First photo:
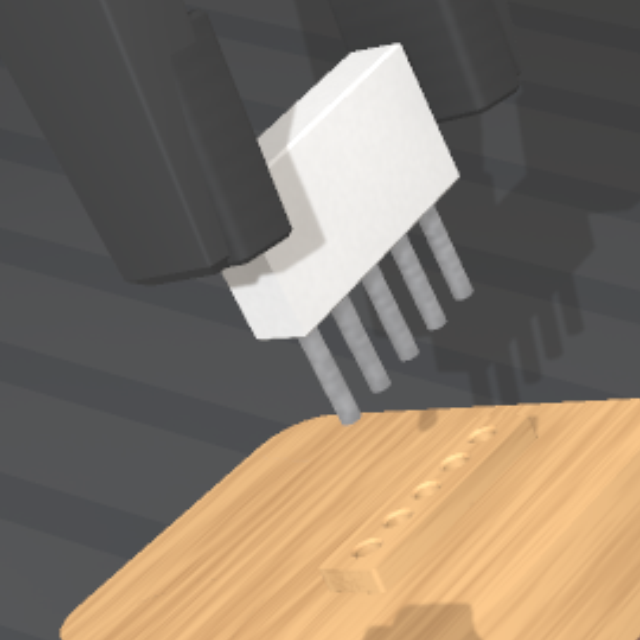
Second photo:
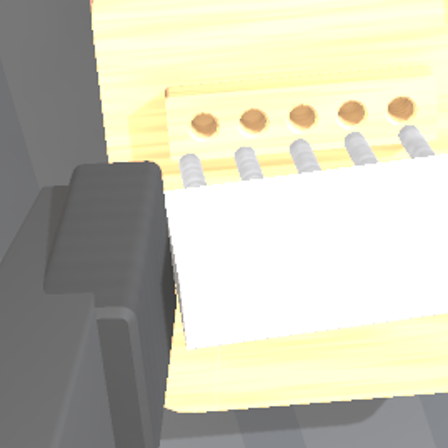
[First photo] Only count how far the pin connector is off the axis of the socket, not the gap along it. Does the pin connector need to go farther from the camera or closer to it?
Farther from the camera, by 1.7 mm.
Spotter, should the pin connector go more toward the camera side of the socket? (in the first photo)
No
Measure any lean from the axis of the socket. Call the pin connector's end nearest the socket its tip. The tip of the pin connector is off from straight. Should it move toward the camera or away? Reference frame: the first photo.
toward
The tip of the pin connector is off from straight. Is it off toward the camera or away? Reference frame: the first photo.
away
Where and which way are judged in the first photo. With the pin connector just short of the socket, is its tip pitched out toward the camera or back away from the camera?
Back away from the camera
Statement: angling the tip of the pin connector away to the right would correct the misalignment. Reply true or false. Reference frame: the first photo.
false
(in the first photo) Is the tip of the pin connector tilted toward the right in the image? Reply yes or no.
yes
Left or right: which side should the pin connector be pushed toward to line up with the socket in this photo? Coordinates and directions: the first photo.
left
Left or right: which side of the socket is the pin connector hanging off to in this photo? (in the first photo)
right
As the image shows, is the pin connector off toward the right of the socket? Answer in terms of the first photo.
Yes
